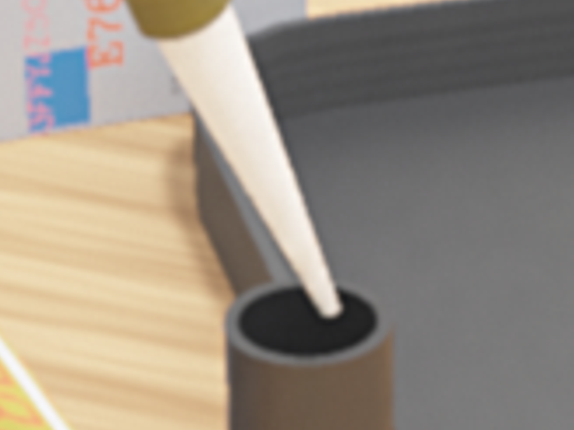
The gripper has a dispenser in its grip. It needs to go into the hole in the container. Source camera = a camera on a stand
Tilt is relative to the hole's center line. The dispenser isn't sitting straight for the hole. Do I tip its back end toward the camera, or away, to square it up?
Away

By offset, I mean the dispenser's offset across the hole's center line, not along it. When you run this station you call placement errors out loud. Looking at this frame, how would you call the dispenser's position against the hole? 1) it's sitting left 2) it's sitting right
2

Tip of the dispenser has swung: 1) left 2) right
2

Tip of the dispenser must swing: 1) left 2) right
1

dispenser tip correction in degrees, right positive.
-21
